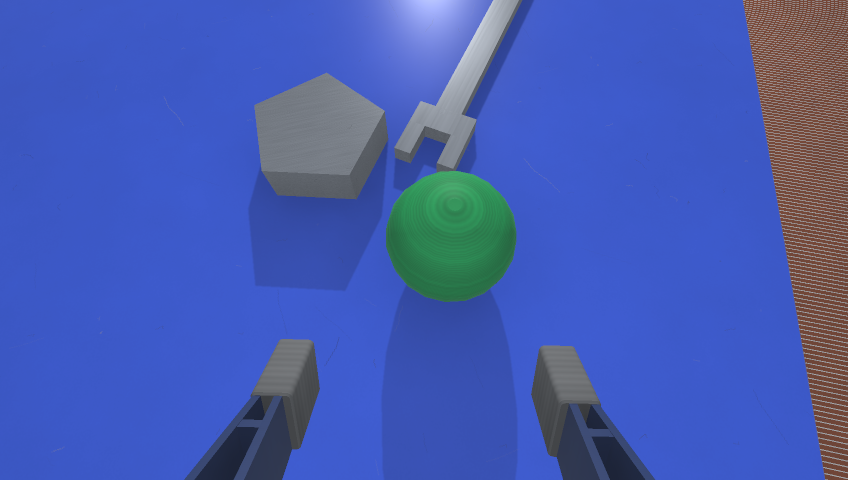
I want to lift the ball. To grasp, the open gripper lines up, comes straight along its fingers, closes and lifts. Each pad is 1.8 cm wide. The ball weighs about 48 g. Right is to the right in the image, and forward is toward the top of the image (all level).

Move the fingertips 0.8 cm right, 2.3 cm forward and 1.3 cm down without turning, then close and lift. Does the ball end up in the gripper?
No.
